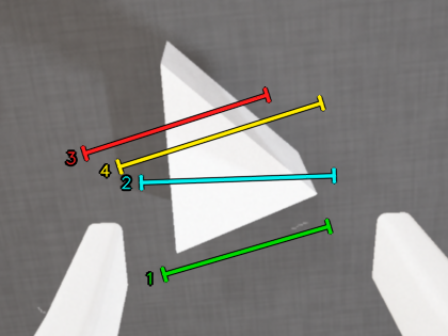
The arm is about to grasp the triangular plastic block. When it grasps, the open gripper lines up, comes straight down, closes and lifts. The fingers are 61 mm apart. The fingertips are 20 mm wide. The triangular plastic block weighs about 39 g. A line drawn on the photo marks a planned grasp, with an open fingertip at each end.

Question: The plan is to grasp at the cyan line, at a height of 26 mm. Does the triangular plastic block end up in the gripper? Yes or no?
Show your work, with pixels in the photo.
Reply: Open fingertips: [141, 182] and [334, 175]
Way in: clear.
The fingers overlap it by 4 mm from their tips.
Width at the pads: 44 mm
Once gripped, the pads press on it head-on.
Weight: about 39 g
Center of mass: [217, 153], 7 mm horizontally from the middle of where it's gripped
The pads can hold that.
Answer: Yes
